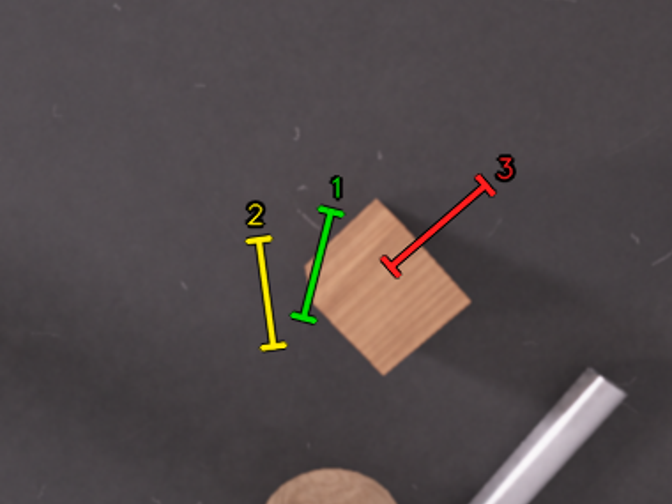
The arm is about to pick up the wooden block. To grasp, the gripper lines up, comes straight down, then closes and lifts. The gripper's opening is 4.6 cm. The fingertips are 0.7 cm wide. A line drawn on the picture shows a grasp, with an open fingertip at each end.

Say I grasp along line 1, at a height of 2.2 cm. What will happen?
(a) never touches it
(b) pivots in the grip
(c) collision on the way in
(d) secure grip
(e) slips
e
